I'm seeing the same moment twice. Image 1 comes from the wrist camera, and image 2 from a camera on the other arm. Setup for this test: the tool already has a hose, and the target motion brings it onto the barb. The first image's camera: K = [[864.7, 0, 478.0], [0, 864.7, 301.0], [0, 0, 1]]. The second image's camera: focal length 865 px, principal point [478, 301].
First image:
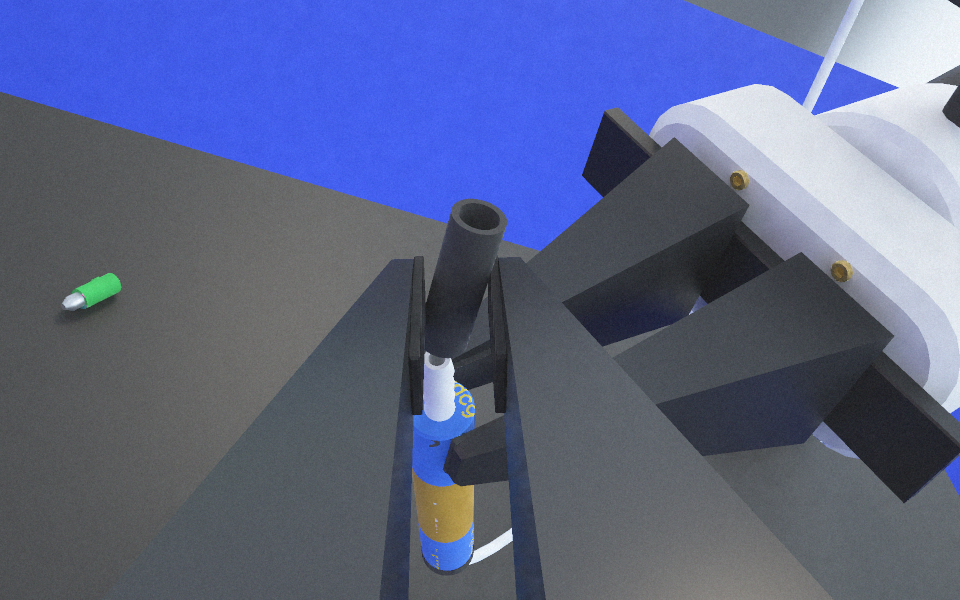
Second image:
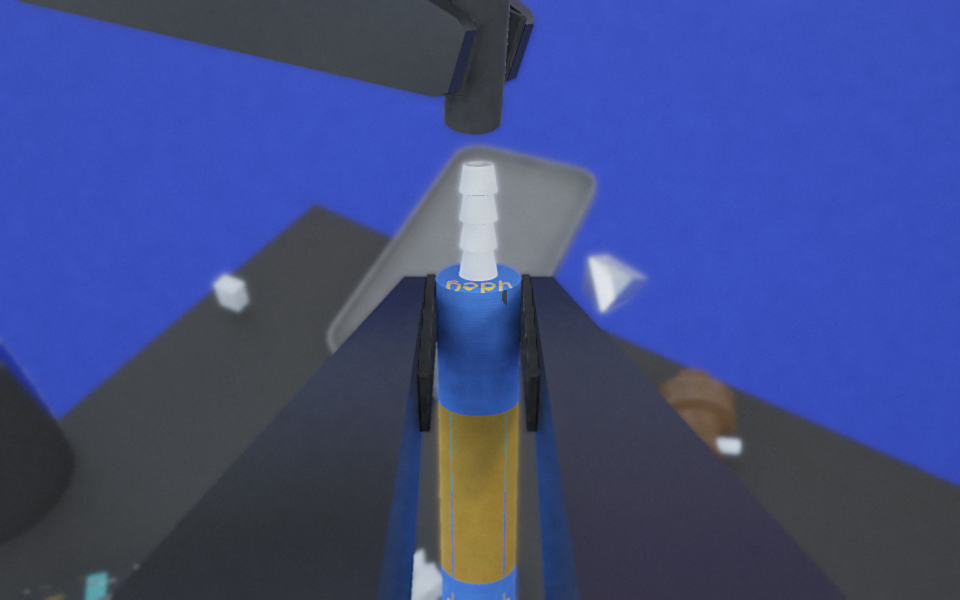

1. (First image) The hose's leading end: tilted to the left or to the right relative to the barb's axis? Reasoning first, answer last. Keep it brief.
Leading end at [442, 340]
20 mm back along its center line: [468, 253]
If it were straight, that would be at [438, 270]
The difference has a component of 30.5 px to the right
At about 6.37 px/mm, that's 30.5 / 6.37 = 4.8 mm
Its tail end leans asin(4.8 / 20) = 14° that way, so its leading end points to the left
So: Left

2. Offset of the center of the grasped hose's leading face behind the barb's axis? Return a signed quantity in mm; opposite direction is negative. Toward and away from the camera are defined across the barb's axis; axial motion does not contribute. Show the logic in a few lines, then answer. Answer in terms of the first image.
The first image: leading end at [442, 340], barb at [436, 358]
The second image: leading end at [472, 122], barb at [478, 163]
Let g be the gap along the axis, d the offset away from the first image's camera, and s the offset to the right in the first image
s ≈ 1.1 mm
In the first image it looks 3.0 mm out along the axis: 0.53 g + 0.85 d - 0.01 s = 3.0
In the second image it looks 6.2 mm out along the axis: 0.98 g - 0.1 d - 0.18 s = 6.2
Solving: g = 6.5 mm, d = -0.5 mm
So: -0.5

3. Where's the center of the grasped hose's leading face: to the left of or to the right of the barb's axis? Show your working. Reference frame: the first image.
Leading end at [442, 340], barb at [436, 358]
Gap along the axis ≈ 6.5 mm
Pushed straight on, it lands at [443, 360]
Its miss has a component of 6.0 px to the right
Scale that way ≈ 5.56 px/mm
Offset = 6.0 / 5.56 = 1.1 mm
So: Right

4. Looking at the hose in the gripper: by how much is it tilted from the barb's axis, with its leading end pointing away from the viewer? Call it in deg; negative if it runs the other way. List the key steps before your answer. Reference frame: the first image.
Leading end at [442, 340]
20 mm back along its center line: [468, 253]
If it were straight, that would be at [438, 270]
The difference has a component of 18.9 px away from the viewer
At about 5.01 px/mm, that's 18.9 / 5.01 = 3.8 mm
Its tail end leans asin(3.8 / 20) = 11° that way, so its leading end points toward the viewer
So: -11
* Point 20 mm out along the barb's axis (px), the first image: [433, 293]
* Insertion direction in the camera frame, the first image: [-0.01, 0.58, 0.81]
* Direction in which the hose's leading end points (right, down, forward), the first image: [-0.23, 0.72, 0.65]
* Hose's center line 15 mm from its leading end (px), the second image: [477, 25]
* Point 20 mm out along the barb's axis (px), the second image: [478, 28]
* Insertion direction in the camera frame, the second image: [0.00, 0.93, 0.36]
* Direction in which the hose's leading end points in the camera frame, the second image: [-0.05, 0.78, 0.62]
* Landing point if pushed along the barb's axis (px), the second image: [472, 164]
